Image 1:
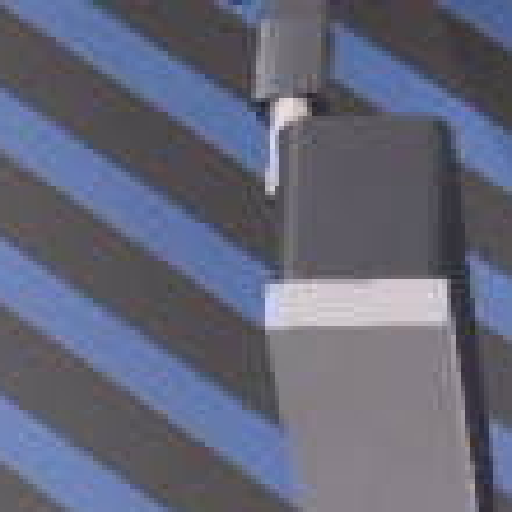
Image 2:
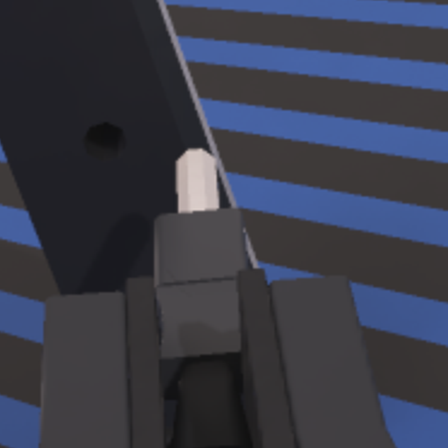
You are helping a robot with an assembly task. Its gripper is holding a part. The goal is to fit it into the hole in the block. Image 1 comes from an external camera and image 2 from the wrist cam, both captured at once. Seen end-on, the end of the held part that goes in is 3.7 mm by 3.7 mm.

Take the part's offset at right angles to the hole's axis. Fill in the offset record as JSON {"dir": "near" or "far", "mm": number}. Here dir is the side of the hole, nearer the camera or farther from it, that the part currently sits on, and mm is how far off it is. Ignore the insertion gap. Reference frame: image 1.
{"dir": "far", "mm": 1.3}
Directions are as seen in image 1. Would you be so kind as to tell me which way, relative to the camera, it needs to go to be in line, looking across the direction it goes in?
Toward the camera
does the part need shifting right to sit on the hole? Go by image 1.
yes
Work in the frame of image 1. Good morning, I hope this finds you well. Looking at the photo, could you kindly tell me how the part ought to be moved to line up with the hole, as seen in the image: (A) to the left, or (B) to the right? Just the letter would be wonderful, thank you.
B
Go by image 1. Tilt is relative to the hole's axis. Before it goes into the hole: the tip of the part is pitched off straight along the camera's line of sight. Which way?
Away from the lens
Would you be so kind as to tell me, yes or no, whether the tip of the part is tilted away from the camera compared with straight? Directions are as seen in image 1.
Yes
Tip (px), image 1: [286, 198]
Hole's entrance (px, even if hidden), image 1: [371, 262]
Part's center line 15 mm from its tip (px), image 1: [292, 86]
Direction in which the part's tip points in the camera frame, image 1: [0.00, 0.89, -0.45]
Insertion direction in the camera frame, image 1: [0.02, 0.88, -0.48]
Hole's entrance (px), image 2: [104, 141]
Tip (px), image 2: [196, 164]
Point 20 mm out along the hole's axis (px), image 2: [105, 255]
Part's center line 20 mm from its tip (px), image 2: [202, 283]
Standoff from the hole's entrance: 9.1 mm
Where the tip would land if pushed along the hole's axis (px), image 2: [191, 117]
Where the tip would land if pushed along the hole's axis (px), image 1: [283, 265]
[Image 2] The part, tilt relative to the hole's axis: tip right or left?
Right
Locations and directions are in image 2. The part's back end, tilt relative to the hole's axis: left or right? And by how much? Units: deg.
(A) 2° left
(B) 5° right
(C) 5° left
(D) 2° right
A
